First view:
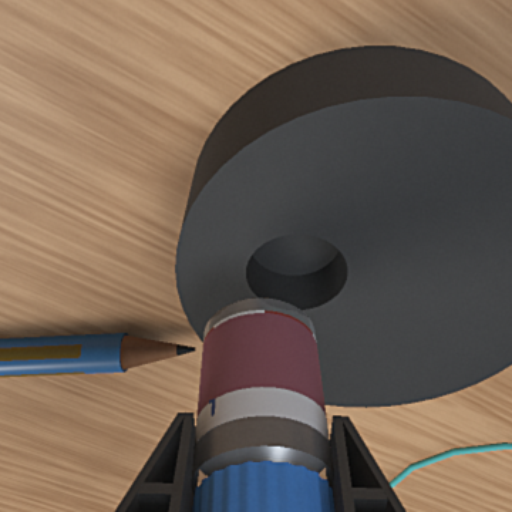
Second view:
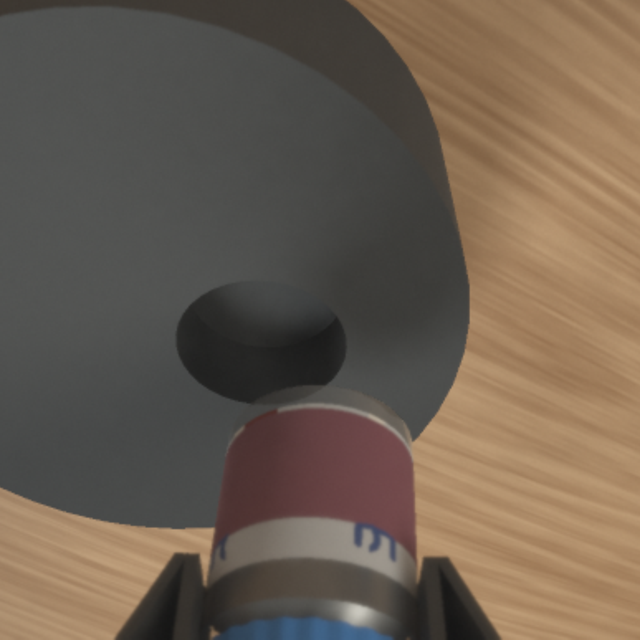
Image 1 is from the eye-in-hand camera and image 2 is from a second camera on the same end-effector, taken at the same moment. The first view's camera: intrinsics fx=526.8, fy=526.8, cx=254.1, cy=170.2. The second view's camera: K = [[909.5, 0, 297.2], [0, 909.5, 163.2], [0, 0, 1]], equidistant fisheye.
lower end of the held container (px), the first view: (259, 330)
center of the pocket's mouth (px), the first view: (296, 274)
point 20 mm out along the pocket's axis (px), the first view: (300, 336)
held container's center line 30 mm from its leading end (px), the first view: (262, 463)
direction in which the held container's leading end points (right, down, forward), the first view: [-0.01, -0.55, 0.84]
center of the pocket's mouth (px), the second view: (260, 346)
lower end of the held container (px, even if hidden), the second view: (321, 438)
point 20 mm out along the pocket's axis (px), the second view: (252, 446)
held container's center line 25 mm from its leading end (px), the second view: (312, 591)
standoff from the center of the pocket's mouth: 18.4 mm
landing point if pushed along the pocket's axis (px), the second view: (321, 347)
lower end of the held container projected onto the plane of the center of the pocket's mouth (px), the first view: (260, 273)
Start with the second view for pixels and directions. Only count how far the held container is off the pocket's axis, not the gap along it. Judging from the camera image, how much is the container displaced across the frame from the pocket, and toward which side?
9.2 mm toward the right
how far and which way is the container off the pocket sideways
9.2 mm right
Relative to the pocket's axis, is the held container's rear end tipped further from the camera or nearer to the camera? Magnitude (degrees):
nearer, 1.2°
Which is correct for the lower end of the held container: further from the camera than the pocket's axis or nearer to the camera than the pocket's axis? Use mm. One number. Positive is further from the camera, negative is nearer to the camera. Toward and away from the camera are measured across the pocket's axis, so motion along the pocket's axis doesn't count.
-0.4
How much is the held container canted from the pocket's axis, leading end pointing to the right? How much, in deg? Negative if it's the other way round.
2.1
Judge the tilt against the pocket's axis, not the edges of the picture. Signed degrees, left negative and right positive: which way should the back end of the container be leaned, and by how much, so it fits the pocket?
+2.1°
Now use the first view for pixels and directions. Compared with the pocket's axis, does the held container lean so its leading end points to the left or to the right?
left
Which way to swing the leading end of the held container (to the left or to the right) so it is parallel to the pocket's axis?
right
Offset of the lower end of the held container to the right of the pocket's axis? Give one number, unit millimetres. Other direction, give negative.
-9.2
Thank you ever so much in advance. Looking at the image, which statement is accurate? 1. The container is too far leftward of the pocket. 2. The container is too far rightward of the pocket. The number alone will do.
1
